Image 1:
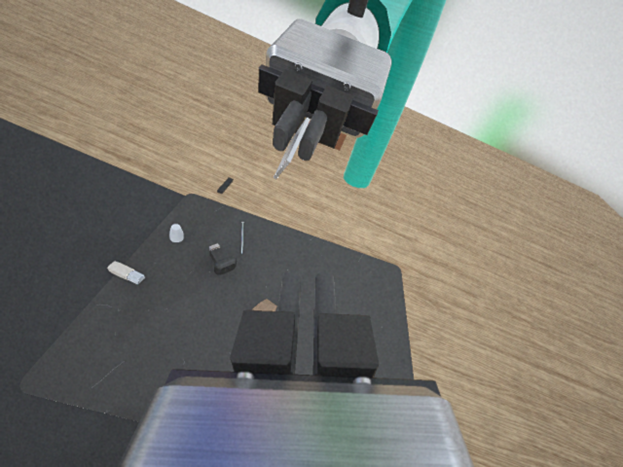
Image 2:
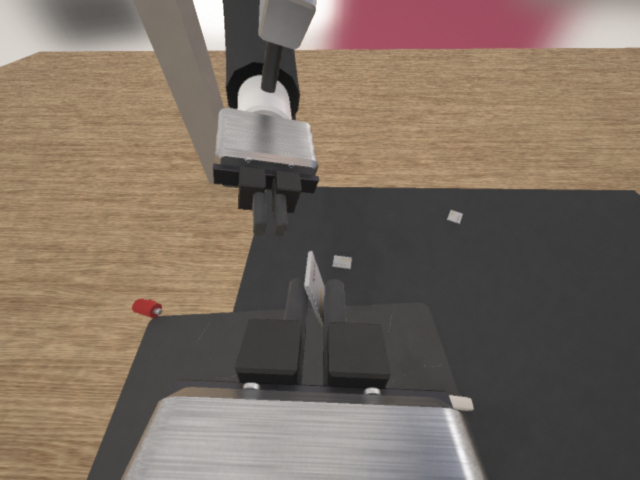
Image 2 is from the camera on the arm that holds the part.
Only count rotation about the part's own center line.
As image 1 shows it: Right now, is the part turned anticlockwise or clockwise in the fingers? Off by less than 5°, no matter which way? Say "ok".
clockwise
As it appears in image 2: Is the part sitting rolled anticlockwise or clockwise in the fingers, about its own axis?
anticlockwise
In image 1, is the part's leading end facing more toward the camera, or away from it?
toward
